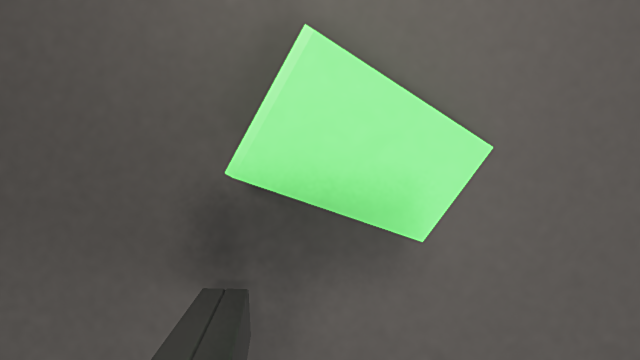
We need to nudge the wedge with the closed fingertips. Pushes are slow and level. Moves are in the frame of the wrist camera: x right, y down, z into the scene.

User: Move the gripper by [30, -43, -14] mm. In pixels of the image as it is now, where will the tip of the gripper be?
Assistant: [333, 158]

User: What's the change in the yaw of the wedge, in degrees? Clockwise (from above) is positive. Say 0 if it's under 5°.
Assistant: 0
